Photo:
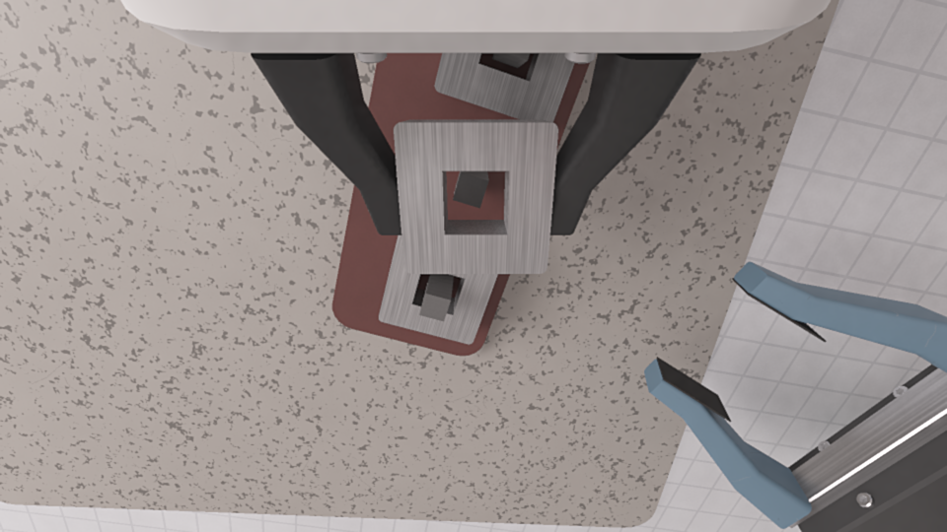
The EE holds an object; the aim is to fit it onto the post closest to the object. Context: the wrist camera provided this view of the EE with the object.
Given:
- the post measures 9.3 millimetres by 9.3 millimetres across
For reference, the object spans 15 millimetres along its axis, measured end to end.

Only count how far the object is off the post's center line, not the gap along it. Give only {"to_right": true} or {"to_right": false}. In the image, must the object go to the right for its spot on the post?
{"to_right": false}
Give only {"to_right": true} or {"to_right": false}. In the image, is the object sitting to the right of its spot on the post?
{"to_right": true}
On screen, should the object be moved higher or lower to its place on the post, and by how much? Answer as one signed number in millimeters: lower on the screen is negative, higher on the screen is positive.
-2 mm
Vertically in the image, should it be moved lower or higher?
Lower
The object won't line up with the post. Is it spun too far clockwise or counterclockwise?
It's spun 17° too far counterclockwise.
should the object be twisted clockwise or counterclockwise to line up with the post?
clockwise
